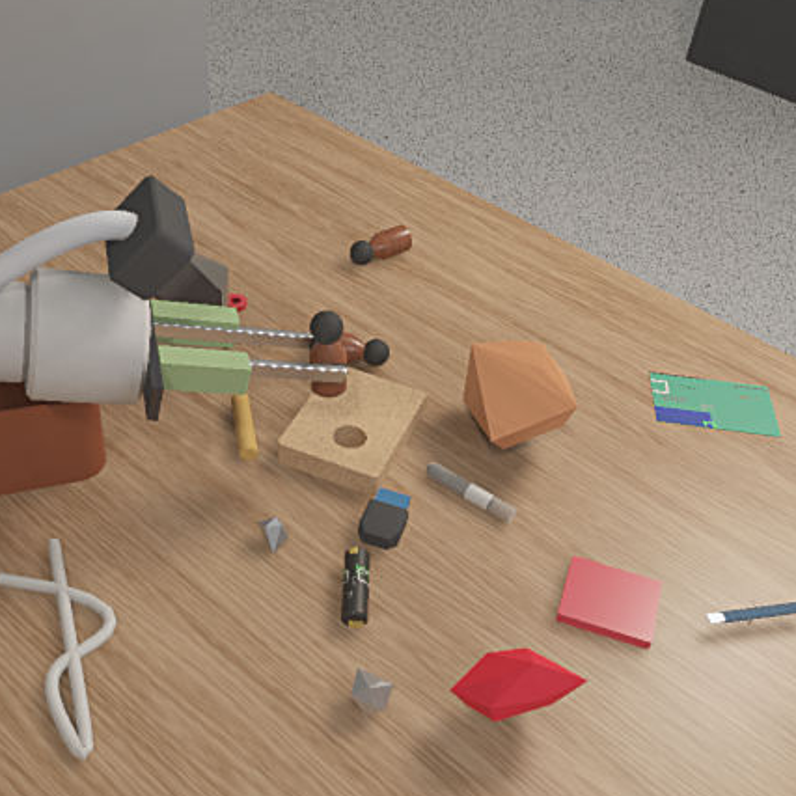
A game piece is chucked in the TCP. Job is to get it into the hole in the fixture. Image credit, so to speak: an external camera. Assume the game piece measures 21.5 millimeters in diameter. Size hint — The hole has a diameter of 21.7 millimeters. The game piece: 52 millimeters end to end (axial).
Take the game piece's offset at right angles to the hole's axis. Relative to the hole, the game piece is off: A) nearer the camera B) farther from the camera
A

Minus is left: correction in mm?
15.3 mm

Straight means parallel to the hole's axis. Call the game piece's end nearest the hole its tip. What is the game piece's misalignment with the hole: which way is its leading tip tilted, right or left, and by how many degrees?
Right, 5 degrees
